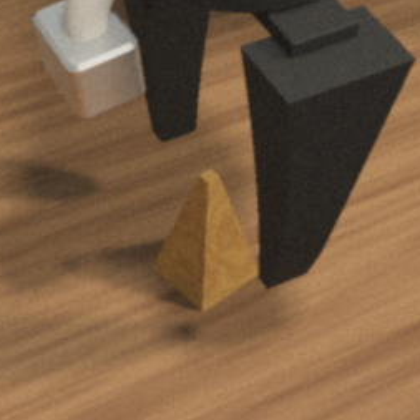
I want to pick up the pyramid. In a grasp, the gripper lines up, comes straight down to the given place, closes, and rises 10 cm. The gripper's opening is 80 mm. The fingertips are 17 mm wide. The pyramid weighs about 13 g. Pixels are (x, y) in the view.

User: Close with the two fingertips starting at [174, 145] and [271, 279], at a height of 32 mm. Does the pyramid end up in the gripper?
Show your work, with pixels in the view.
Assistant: Way in: clear.
The fingers overlap it by 23 mm from their tips.
Width at the pads: 17 mm
Once gripped, the pads press on it about 15° from head-on.
Weight: about 13 g
Center of mass: [206, 243], 3 mm horizontally from the middle of where it's gripped
The pads can hold that.
Answer: Yes.
